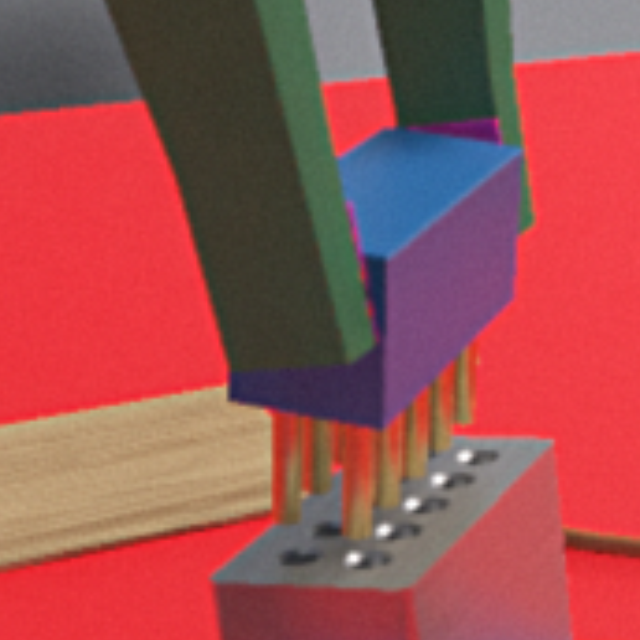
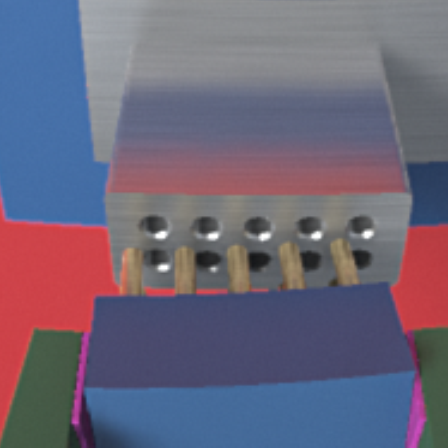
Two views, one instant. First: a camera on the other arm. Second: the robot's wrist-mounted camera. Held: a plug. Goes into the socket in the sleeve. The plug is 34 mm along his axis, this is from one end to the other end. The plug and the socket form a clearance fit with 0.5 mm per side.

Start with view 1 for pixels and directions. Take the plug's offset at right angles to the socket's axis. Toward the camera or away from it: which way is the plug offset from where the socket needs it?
Away
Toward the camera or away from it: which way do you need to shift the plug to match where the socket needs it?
Toward
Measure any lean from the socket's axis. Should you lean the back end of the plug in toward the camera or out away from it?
away
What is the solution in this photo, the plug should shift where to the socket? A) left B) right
B
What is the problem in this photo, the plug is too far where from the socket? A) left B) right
A
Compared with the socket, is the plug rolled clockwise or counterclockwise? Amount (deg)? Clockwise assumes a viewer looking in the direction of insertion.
Counterclockwise, 1°
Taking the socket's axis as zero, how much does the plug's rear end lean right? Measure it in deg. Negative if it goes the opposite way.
7
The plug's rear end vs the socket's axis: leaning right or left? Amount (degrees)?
Right, 7°
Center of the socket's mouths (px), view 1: [394, 504]
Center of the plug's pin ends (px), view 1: [379, 466]
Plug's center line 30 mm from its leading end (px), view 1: [384, 217]
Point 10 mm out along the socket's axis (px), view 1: [384, 420]
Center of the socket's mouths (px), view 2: [257, 245]
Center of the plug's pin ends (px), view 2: [237, 272]
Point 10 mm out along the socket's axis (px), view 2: [258, 293]
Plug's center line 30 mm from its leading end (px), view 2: [250, 409]
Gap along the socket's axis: 3.3 mm
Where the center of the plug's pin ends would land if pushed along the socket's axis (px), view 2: [237, 256]
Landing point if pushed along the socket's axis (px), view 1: [382, 493]
